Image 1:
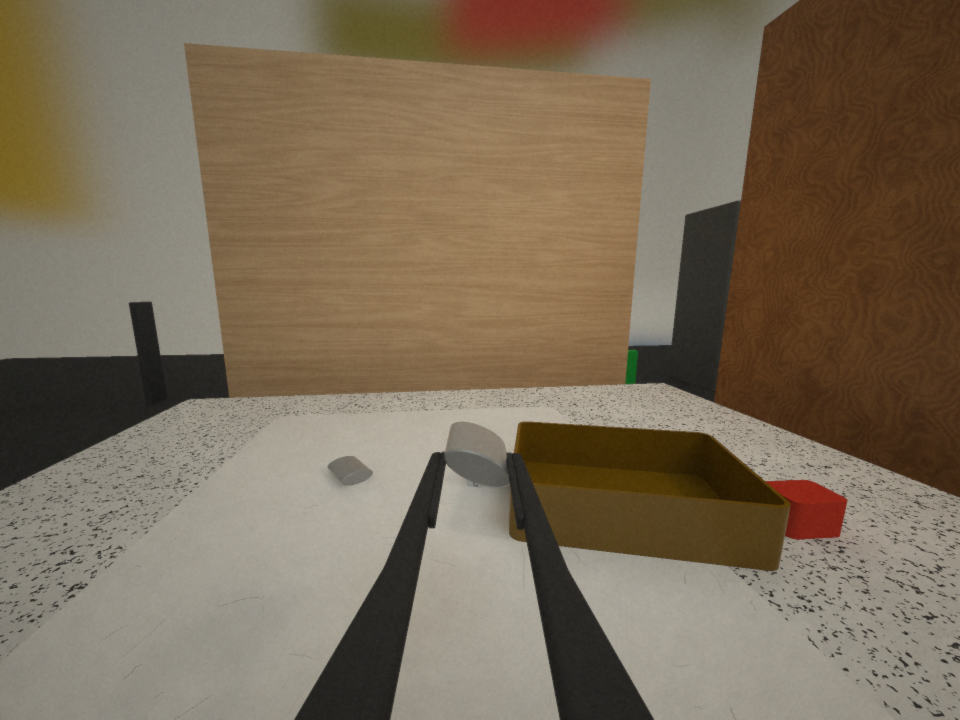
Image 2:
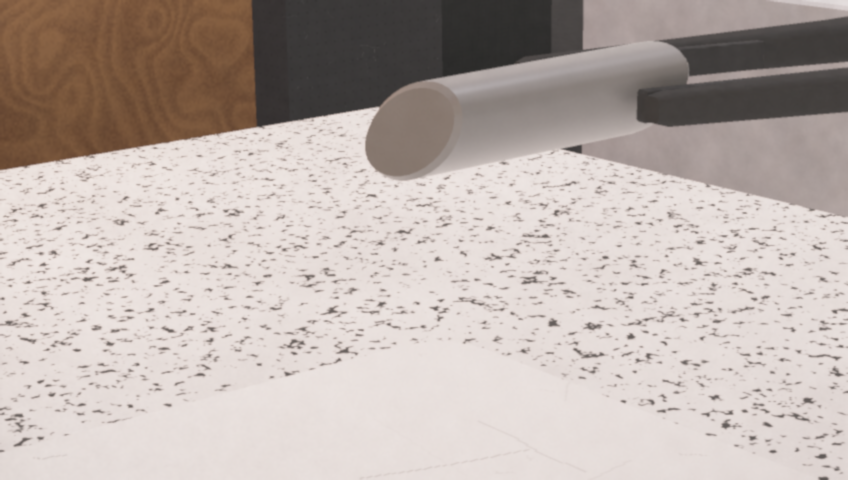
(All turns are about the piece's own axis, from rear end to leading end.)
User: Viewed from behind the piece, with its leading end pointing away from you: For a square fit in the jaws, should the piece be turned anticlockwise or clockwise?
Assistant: anticlockwise

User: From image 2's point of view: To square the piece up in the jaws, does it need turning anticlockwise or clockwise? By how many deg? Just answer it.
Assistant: clockwise, 23°

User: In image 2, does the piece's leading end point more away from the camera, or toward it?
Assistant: toward
